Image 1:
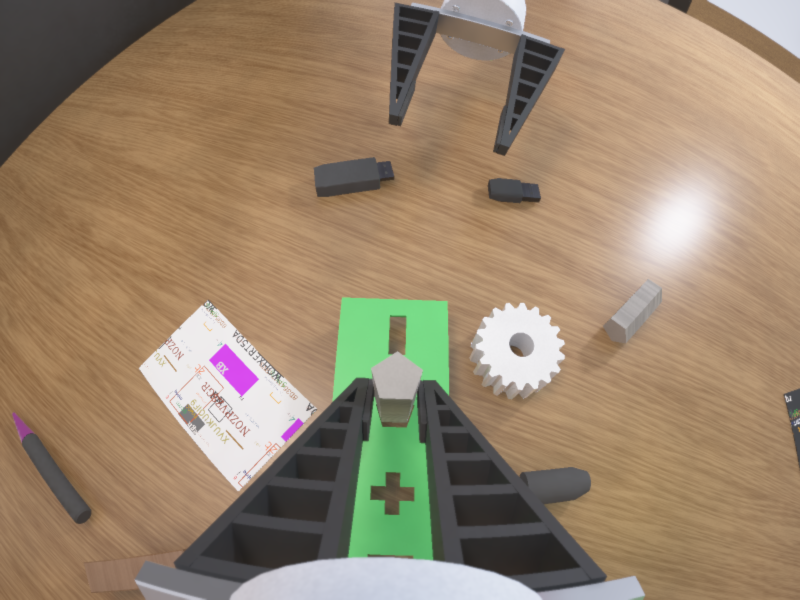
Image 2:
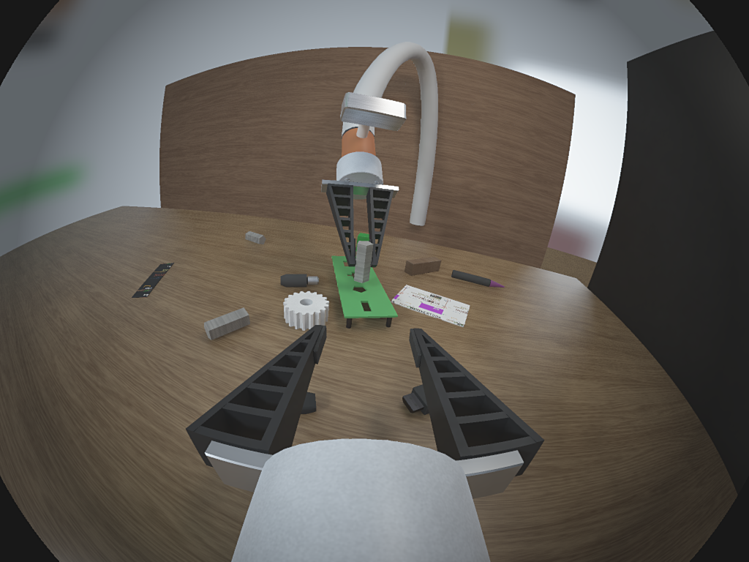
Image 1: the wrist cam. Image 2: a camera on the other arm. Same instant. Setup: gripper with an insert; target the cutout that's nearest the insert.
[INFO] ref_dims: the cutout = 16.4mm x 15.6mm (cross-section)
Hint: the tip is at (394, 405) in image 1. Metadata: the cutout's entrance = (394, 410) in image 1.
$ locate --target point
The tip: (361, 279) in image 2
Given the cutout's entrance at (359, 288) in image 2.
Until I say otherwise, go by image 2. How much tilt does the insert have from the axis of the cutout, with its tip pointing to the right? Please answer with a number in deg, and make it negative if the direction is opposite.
1
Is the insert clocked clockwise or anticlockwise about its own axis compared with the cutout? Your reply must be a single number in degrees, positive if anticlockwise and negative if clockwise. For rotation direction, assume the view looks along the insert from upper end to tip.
0
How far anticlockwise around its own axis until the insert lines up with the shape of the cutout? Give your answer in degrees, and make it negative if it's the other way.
0
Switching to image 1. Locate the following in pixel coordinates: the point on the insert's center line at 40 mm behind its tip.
(396, 377)
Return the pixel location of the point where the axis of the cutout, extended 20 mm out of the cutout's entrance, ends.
(395, 399)
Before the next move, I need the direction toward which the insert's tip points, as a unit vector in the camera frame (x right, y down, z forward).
[-0.04, 0.44, 0.90]
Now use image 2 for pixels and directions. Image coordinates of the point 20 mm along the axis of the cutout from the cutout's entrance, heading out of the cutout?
(361, 271)
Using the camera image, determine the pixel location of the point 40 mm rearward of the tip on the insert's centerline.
(364, 243)
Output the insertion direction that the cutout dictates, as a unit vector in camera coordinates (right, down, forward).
[-0.13, 0.90, 0.42]
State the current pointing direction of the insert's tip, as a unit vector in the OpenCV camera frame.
[-0.12, 0.90, 0.42]
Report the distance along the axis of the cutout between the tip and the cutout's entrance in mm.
10.8 mm
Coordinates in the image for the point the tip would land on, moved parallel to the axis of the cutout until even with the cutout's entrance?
(359, 288)
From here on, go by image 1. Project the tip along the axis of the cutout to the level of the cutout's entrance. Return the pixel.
(394, 411)
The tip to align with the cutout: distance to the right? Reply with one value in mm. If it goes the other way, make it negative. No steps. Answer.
0.1
